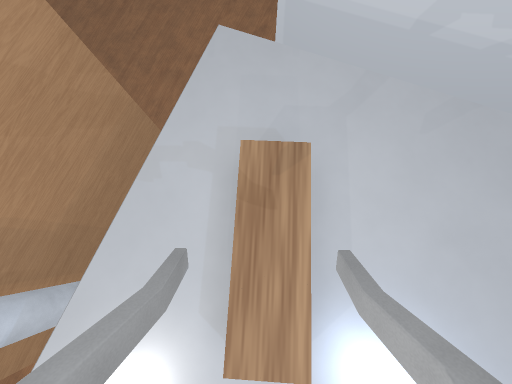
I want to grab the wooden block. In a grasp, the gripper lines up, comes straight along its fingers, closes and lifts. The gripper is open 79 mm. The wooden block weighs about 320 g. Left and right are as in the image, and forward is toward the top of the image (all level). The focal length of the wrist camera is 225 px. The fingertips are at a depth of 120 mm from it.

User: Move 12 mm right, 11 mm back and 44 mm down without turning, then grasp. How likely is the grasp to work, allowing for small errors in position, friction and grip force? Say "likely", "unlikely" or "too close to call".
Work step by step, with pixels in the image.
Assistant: Open fingertips: (222, 271) and (334, 273)
Their height above the table: 60 mm
Way in: clear.
Between the pads: nothing. They close 11 mm short of it.
Answer: unlikely
